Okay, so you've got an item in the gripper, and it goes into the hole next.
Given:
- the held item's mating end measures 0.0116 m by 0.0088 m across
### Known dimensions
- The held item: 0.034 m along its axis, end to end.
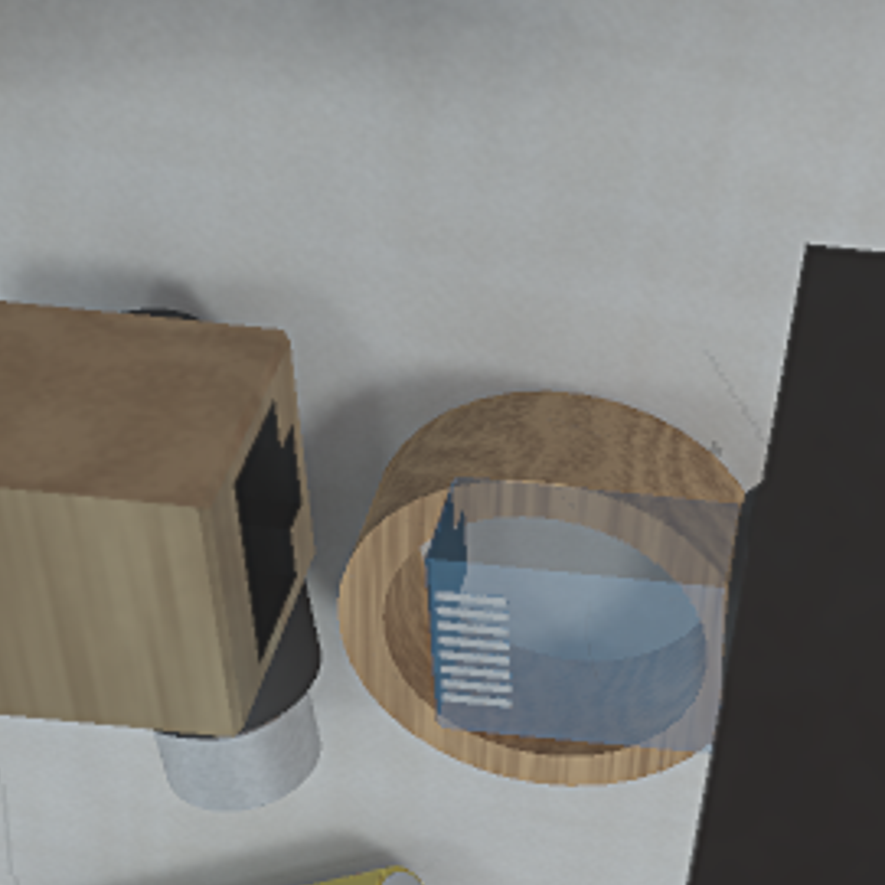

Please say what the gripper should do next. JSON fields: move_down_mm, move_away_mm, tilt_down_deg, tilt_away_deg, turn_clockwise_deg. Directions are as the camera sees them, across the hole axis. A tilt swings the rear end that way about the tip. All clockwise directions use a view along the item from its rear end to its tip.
{"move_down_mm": -2.7, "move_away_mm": -1.4, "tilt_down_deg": 0, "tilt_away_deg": 0, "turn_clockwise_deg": 0}
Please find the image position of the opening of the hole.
[266, 532]
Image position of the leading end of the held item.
[444, 602]
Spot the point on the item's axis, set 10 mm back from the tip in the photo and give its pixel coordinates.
[637, 621]
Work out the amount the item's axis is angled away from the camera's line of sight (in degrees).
79°
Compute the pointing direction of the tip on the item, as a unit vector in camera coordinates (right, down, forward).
[-0.99, -0.10, -0.04]
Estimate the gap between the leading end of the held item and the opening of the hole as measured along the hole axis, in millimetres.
9 mm
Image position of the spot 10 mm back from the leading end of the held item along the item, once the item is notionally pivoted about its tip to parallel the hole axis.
[637, 621]
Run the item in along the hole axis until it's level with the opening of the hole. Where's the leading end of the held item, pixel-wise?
[268, 585]
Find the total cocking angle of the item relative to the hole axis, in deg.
0°
